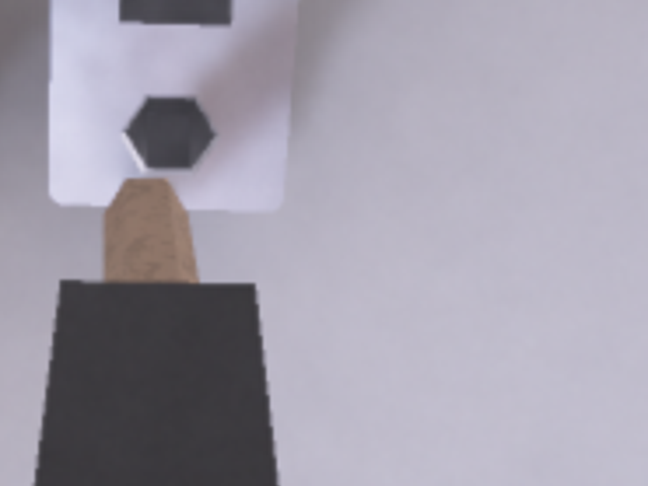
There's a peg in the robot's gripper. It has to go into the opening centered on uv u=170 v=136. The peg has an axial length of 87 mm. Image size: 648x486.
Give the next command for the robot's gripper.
Swing the peg's tail end 2° left and 8° to the far side, pivoting on its tip. Shift the peg 4.0 mm right and 9.3 mm to the near side. Then guide it straight in.
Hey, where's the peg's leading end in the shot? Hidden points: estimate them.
(145, 211)
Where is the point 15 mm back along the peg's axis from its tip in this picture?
(148, 244)
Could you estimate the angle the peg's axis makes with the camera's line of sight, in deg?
20
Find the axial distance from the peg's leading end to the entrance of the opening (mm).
10.4
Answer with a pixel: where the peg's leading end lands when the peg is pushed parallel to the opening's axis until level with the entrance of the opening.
(146, 183)
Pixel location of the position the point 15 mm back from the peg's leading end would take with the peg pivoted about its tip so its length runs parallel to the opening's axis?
(144, 256)
